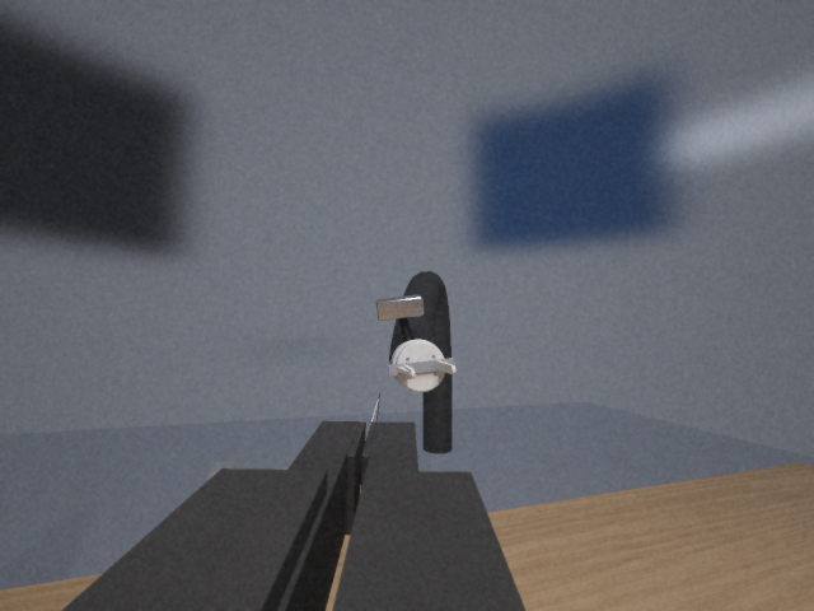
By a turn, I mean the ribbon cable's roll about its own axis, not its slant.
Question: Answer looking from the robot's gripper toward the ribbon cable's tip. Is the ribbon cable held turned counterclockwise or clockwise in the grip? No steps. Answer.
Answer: clockwise

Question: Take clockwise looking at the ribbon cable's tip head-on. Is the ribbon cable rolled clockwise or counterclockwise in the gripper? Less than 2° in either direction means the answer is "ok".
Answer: counterclockwise

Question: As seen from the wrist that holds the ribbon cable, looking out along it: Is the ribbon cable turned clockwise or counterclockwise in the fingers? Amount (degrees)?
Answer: clockwise, 5.4°
